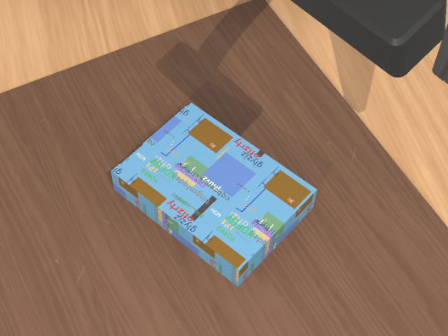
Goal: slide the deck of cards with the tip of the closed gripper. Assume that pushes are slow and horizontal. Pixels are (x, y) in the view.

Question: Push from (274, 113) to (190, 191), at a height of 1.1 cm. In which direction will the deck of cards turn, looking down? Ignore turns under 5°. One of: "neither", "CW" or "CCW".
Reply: CCW
